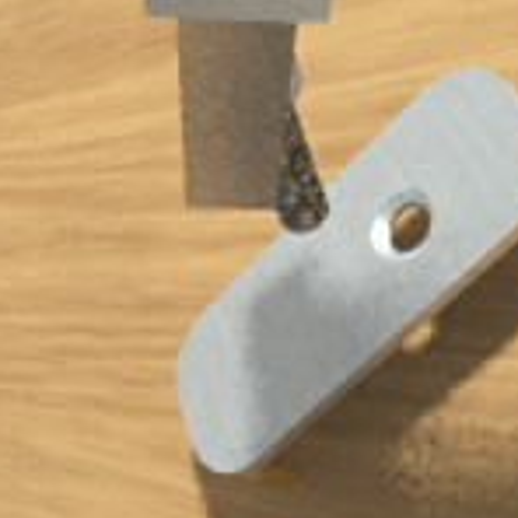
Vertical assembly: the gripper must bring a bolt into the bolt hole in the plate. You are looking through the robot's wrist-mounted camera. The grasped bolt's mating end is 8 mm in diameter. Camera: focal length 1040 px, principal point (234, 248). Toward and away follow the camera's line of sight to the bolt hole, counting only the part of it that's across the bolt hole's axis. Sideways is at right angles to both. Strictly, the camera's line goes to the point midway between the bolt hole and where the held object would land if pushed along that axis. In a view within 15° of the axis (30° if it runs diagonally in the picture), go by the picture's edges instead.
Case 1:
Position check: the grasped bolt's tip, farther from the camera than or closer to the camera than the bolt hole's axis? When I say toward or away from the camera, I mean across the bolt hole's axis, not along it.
Farther
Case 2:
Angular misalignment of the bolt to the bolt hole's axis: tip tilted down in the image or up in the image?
Down
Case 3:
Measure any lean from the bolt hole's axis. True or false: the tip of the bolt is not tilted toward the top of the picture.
True
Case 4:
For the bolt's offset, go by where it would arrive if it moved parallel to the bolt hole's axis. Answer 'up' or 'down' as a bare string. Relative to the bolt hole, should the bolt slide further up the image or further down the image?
up
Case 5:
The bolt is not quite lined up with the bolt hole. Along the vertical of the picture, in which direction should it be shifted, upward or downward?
Upward
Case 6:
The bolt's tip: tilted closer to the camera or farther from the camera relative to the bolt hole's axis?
Farther
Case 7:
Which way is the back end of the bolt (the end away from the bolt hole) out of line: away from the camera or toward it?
Toward it
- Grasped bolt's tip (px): (304, 215)
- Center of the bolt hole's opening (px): (403, 225)
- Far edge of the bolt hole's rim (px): (385, 216)
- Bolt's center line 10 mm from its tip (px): (287, 169)
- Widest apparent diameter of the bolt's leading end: 51 px
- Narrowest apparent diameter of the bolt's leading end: 36 px
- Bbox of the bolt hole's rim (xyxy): [381, 199, 425, 251]
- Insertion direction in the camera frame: [0.72, 0.32, 0.62]
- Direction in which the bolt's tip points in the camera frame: [0.29, 0.63, 0.72]
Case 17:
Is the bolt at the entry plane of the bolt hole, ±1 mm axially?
No
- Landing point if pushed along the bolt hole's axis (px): (380, 253)
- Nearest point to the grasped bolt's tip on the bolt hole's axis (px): (327, 184)
